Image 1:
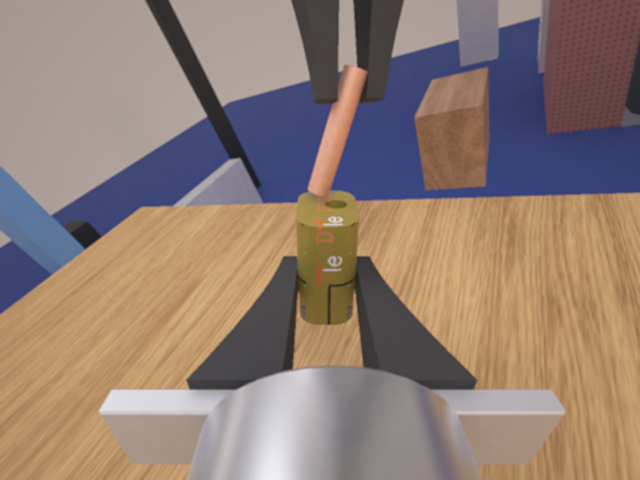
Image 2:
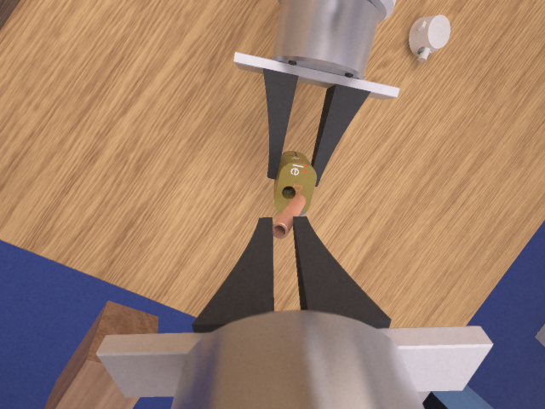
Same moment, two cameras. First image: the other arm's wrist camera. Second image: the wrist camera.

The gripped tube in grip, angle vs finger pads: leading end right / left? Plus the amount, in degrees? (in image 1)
Left, 17°
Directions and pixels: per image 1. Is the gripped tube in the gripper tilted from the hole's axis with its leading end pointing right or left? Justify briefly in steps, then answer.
Leading end at (318, 191)
30 mm back along its center line: (341, 114)
If it were straight, that would be at (317, 111)
The difference has a component of 24.1 px right
At about 2.81 px/mm, that's 24.1 / 2.81 = 8.6 mm
Its back end leans asin(8.6 / 30) = 17° that way, so its leading end points left
So: Left
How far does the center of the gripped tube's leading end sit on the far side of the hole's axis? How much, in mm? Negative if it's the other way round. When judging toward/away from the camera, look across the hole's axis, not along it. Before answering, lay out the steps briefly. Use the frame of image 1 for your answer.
Image 1: leading end at (318, 191), hole at (335, 204)
Image 2: leading end at (299, 200), hole at (288, 192)
Let g be the gap along the axis, d the offset away from image 1's camera, and s the offset to the right in image 1
s ≈ -7.1 mm
In image 1 it looks 4.8 mm out along the axis: 0.92 g + 0.39 d + 0.01 s = 4.8
In image 2 it looks 6.2 mm out along the axis: 0.31 g + 0.88 d - 0.37 s = 6.2
Solving: g = 4.2 mm, d = 2.6 mm
So: 2.6
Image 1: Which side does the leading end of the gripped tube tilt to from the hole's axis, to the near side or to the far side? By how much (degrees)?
Near side, 4°
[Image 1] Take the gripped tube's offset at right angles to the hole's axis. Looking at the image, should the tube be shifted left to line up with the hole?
No
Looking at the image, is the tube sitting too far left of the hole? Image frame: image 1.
Yes
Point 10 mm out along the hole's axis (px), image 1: (336, 180)
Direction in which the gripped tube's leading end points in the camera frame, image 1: [-0.29, 0.86, 0.42]
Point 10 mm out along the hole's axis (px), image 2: (289, 197)
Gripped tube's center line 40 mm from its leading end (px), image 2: (282, 226)
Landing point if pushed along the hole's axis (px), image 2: (298, 198)
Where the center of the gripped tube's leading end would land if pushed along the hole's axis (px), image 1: (318, 201)
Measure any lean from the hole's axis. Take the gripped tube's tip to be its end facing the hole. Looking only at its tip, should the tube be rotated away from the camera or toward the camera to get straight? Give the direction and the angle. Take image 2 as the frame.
Toward the camera, 4°
